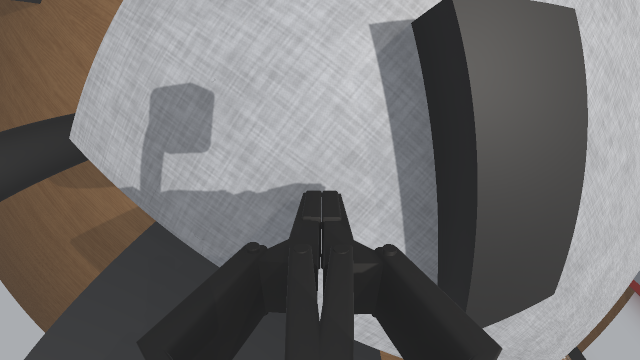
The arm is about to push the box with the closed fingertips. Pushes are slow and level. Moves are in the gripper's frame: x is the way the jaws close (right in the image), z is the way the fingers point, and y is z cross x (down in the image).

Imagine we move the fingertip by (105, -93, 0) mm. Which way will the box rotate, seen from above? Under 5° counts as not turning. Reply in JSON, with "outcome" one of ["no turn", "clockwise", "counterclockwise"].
{"outcome": "clockwise"}
